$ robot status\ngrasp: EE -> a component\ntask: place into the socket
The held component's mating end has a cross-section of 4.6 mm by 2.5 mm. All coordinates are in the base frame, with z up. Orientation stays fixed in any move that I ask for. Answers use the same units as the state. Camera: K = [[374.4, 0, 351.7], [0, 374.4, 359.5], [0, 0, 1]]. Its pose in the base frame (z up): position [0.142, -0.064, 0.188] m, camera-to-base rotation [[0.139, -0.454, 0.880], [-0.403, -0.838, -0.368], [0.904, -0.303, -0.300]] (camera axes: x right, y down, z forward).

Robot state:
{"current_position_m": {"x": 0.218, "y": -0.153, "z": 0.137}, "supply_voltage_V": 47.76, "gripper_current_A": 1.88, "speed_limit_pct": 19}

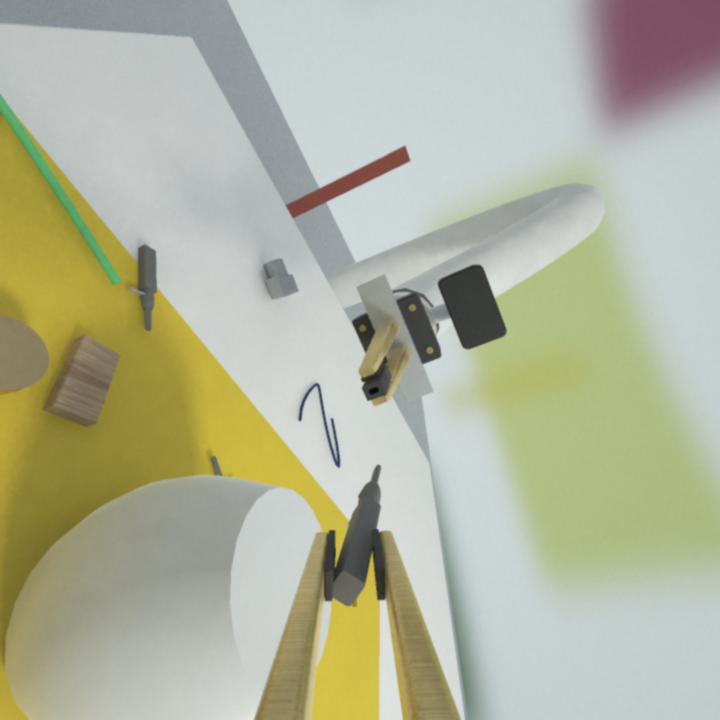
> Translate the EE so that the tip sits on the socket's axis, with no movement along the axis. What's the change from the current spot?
{"x": 0.007, "y": 0.029, "z": 0.008}
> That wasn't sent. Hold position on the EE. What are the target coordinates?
{"x": 0.218, "y": -0.153, "z": 0.137}
